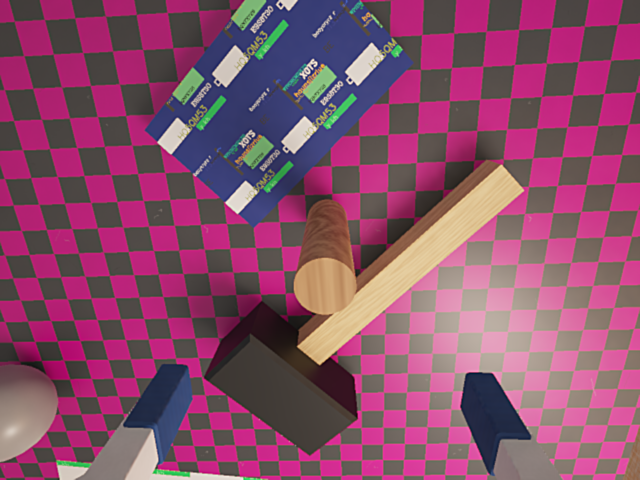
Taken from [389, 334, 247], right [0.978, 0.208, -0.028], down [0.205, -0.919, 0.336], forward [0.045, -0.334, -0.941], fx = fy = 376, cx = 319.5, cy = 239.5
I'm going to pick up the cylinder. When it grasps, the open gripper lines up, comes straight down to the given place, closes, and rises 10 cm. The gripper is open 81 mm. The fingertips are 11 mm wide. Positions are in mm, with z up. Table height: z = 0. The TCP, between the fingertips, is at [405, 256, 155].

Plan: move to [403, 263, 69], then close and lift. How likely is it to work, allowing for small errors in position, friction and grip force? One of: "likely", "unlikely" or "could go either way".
likely

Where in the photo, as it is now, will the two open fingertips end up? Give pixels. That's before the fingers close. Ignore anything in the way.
[247, 255] and [406, 258]

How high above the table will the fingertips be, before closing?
69 mm

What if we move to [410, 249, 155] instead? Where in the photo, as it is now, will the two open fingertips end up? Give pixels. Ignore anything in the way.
[204, 405] and [468, 413]

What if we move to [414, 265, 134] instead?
[241, 325] and [476, 330]
